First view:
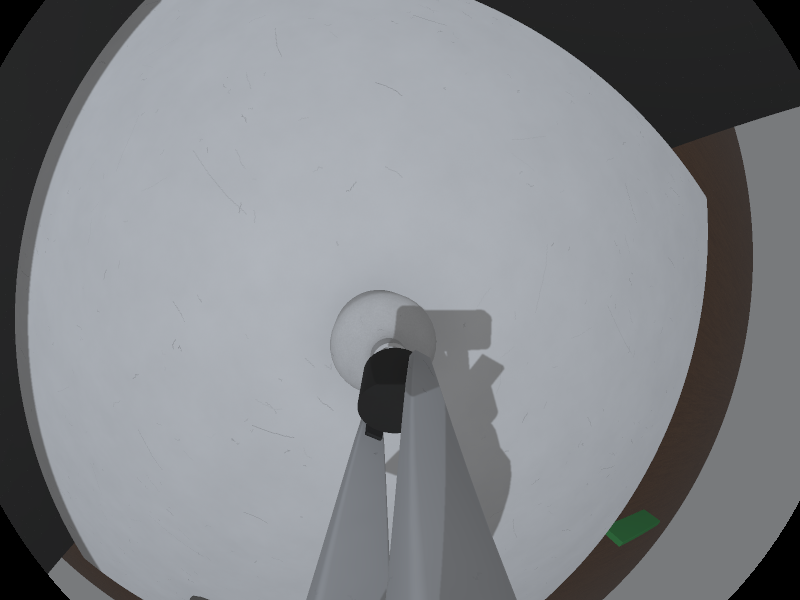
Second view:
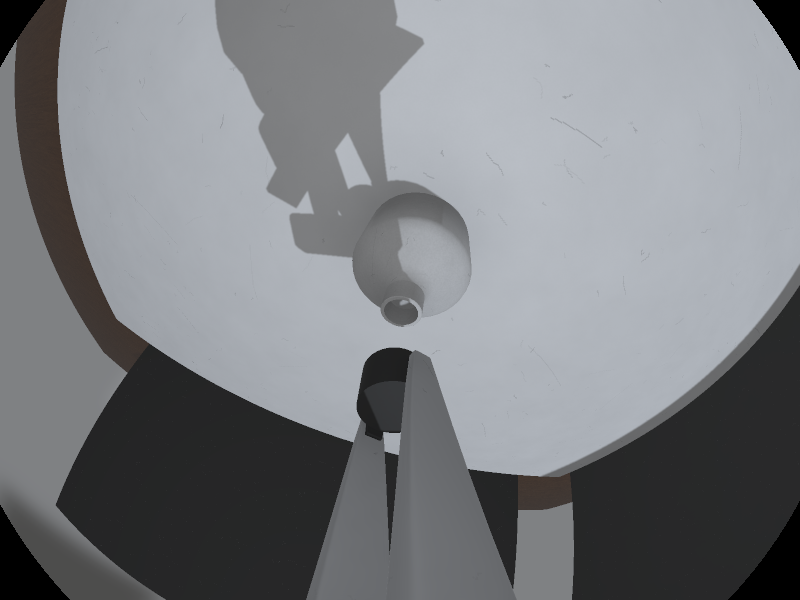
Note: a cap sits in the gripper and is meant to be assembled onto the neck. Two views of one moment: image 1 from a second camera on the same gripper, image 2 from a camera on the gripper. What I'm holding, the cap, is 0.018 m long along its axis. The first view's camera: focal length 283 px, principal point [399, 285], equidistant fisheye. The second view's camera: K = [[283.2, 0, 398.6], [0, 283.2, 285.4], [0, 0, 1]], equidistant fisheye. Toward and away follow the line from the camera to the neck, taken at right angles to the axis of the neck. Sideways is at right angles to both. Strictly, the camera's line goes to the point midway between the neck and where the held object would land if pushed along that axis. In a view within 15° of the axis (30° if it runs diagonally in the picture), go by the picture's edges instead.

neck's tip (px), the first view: [391, 361]
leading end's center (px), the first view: [395, 374]
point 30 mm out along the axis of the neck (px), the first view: [402, 386]
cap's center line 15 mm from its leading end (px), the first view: [394, 403]
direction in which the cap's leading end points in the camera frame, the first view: [0.00, -0.34, 0.94]
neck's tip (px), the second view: [401, 312]
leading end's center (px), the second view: [394, 373]
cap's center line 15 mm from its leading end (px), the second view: [393, 402]
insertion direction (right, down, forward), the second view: [0.16, -0.61, 0.78]
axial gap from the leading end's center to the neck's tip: 27.2 mm
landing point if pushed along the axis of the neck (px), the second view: [406, 319]
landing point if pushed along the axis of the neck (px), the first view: [386, 353]
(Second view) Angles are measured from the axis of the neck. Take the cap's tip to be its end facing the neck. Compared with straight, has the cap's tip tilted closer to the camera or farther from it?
Farther from the camera.
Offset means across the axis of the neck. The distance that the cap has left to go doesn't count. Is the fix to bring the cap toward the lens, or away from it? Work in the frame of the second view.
Toward the lens, 3.3 mm.
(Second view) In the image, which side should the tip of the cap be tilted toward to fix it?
Right
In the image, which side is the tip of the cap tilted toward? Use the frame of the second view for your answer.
Left
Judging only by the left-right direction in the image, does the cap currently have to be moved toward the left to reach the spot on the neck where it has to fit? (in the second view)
Yes
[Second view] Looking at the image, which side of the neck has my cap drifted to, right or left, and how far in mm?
Right, 2.7 mm
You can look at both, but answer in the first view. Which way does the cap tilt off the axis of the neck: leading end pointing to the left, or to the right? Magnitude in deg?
right, 15°
